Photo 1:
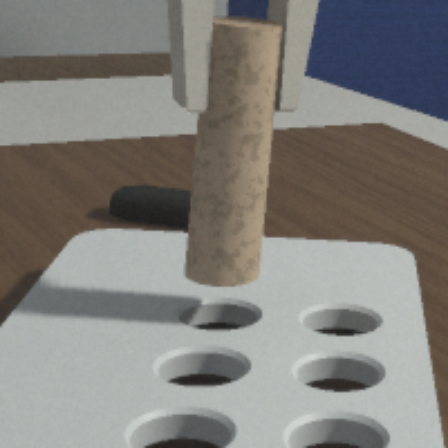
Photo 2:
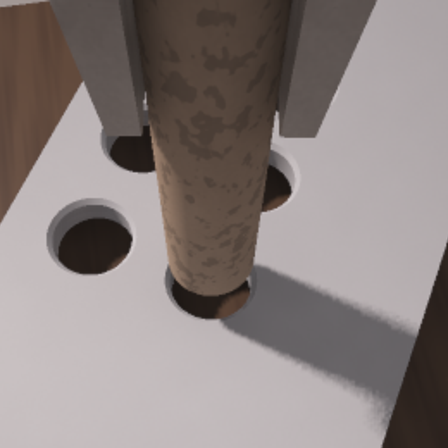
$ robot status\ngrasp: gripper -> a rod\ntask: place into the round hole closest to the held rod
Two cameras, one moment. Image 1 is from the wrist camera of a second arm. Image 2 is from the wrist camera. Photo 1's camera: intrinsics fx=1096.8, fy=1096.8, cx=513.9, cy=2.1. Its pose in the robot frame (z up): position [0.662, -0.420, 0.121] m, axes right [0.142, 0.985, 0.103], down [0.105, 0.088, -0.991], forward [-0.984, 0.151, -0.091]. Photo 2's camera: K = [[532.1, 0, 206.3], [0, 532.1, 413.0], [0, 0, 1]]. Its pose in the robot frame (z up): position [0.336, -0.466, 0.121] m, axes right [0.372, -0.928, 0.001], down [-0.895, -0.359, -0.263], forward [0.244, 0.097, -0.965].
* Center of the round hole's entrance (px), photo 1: [219, 313]
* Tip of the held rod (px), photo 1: [222, 273]
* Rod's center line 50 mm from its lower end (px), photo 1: [239, 74]
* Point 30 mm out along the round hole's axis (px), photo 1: [228, 195]
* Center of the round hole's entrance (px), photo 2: [210, 279]
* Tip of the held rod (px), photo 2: [211, 257]
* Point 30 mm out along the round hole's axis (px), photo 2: [212, 191]
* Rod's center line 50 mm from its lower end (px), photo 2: [212, 22]
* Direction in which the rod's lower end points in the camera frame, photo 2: [0.01, 0.27, 0.96]
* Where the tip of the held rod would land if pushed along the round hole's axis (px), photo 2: [210, 281]
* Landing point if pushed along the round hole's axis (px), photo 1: [218, 312]
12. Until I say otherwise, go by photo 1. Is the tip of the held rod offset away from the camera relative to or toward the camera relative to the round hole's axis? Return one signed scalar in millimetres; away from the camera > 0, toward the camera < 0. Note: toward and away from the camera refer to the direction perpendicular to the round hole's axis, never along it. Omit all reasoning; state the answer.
0.4
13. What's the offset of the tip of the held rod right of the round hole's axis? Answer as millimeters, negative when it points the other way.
-0.1
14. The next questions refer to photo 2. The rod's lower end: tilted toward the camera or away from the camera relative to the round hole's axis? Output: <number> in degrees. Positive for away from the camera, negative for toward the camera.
0
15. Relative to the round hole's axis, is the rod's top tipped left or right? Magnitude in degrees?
0 deg
